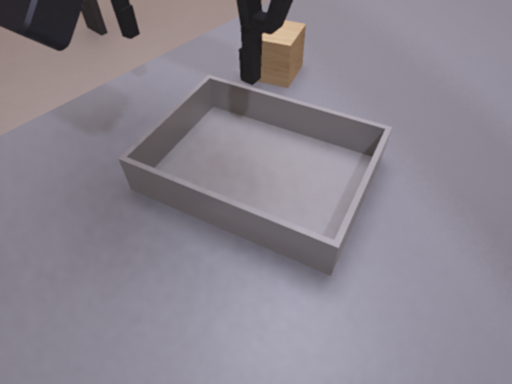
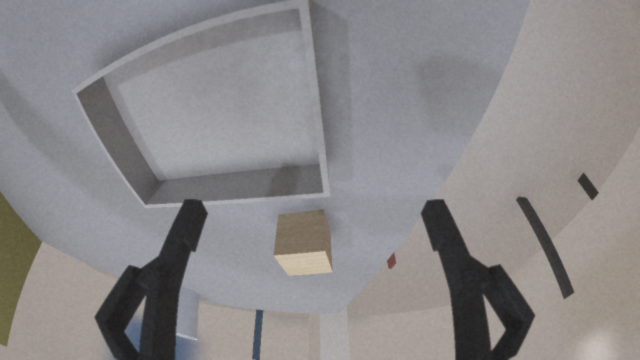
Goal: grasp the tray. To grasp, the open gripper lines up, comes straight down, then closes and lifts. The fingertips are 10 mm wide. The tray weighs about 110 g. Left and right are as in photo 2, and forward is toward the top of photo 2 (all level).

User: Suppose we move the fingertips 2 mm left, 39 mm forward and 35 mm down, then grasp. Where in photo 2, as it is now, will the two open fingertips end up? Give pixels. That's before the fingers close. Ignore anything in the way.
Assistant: [202, 104] and [416, 103]

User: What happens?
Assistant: The fingers miss it, and close on air.

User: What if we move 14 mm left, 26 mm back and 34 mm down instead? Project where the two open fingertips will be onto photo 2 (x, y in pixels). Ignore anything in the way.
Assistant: [215, 192] and [376, 192]

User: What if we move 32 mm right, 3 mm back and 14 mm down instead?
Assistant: [271, 189] and [460, 188]

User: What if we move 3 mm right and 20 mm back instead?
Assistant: [222, 229] and [416, 228]

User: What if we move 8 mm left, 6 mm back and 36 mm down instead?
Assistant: [215, 168] and [390, 168]

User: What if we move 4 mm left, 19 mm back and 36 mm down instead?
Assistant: [225, 182] and [391, 183]

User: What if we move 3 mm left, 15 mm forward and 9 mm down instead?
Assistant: [196, 172] and [421, 172]

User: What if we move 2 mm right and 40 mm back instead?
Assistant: [230, 247] and [405, 246]

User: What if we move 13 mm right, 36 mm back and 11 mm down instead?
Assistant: [249, 230] and [418, 227]
